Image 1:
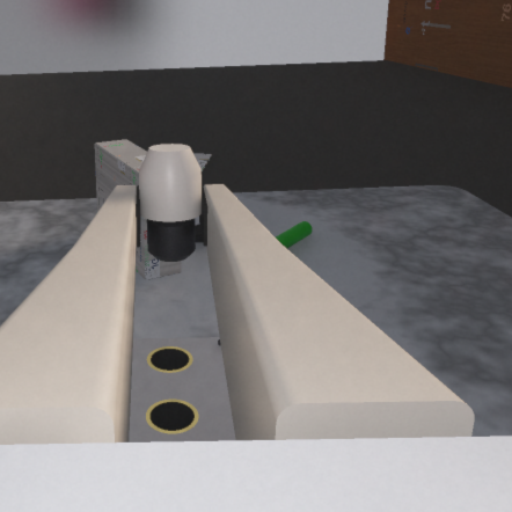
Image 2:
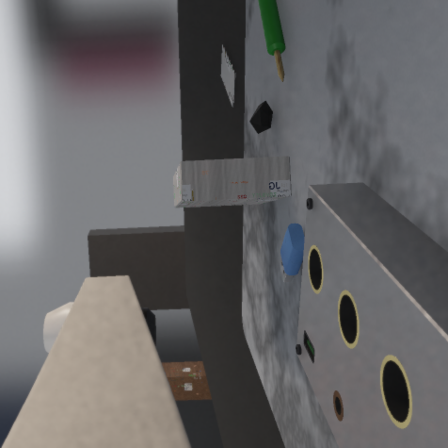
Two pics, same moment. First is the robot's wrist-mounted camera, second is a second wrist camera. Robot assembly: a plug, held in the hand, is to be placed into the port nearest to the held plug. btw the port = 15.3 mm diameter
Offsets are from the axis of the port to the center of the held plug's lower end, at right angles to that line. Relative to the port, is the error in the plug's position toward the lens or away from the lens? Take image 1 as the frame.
Toward the lens
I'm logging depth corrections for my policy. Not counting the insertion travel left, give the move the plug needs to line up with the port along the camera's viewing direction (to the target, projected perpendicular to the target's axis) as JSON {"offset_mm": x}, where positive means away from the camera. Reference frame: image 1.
{"offset_mm": 3.2}
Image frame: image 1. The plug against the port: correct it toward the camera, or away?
away
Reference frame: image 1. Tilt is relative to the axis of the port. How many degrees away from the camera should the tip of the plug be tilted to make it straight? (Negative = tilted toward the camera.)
4°
